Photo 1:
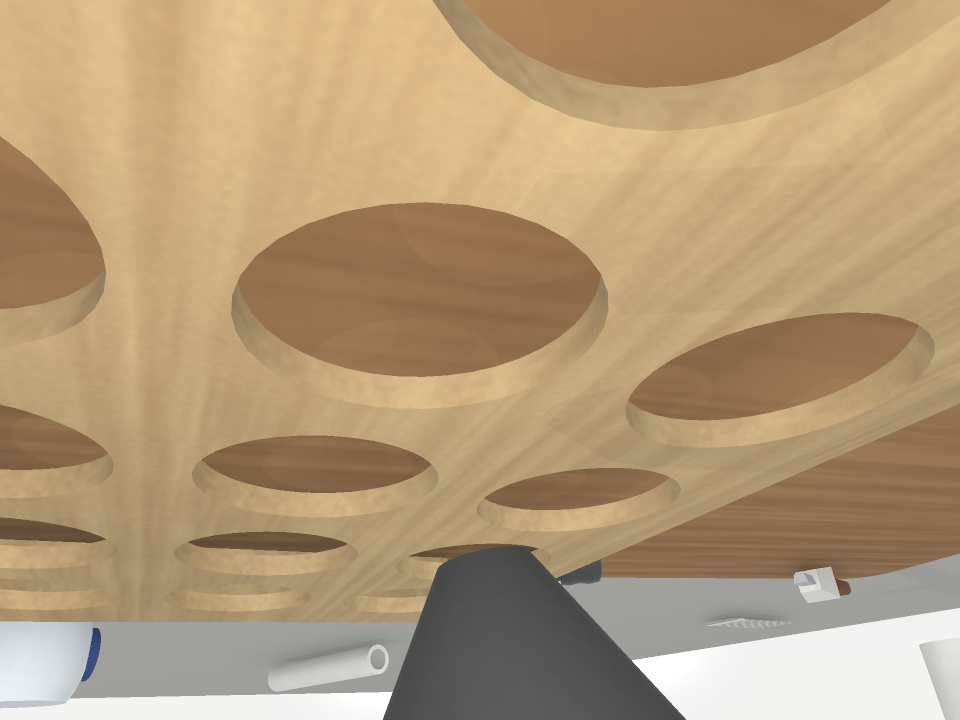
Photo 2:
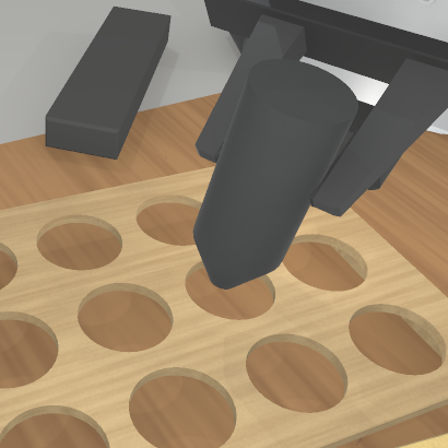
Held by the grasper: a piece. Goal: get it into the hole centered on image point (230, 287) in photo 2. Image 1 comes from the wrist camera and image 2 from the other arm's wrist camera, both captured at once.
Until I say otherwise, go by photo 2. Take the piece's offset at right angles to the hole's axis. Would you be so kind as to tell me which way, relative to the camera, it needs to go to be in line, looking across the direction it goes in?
Away from the camera
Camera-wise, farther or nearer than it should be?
Nearer
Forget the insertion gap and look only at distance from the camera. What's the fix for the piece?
Move it away from the camera.
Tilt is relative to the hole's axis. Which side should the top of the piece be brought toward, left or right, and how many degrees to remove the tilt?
Left, 7°
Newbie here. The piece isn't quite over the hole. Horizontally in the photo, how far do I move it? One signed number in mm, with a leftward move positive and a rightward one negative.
-2.9 mm
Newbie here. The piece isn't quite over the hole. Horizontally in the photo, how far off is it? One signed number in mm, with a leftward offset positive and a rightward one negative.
+2.9 mm
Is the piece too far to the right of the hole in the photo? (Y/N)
N
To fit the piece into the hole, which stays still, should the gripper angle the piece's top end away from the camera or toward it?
Angle the top end 3 degrees away from the camera.
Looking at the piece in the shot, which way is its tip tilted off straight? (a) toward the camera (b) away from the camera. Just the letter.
b
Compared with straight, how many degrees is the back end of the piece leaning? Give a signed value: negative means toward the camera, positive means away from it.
-3°
